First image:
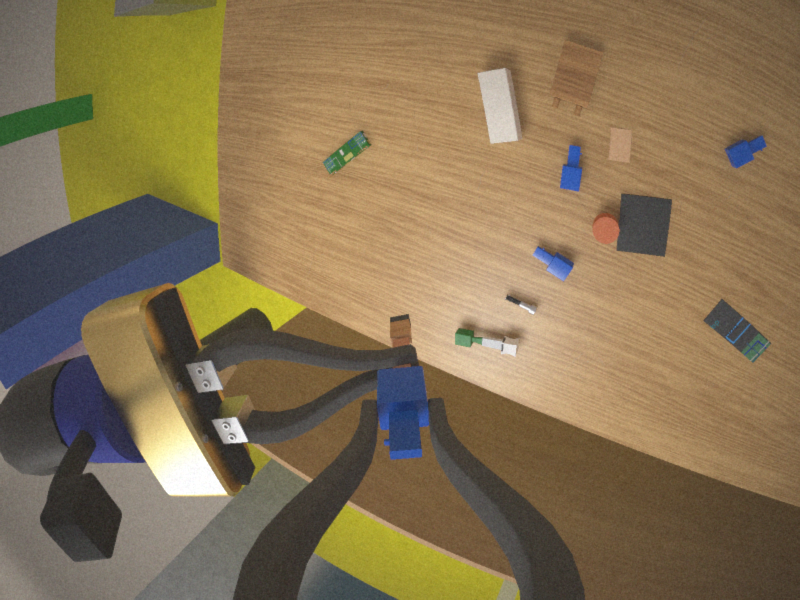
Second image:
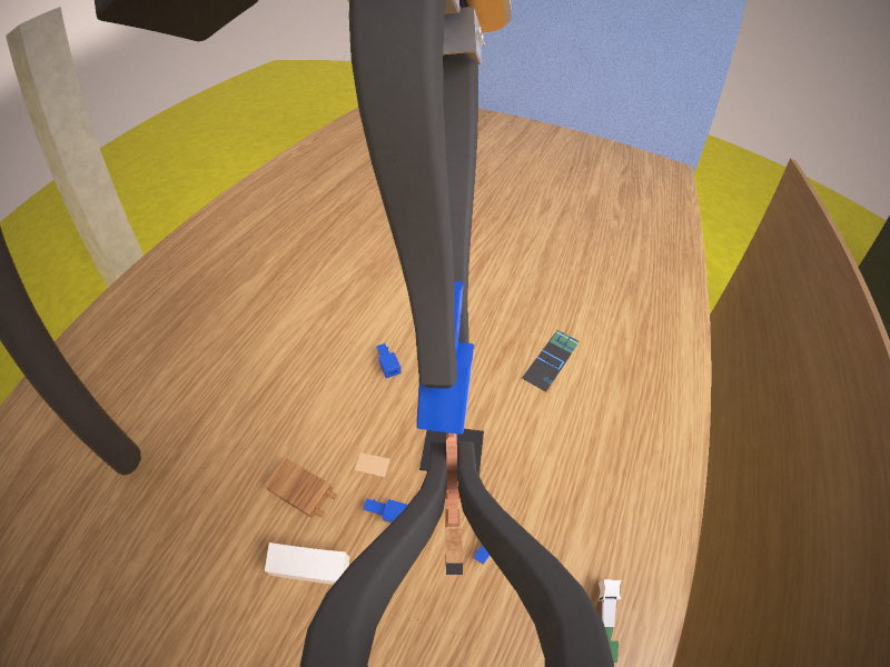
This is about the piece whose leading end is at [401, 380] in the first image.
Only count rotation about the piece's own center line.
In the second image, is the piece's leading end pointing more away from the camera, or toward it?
Away
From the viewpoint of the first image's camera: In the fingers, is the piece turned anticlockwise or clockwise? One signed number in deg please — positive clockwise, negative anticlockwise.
-3
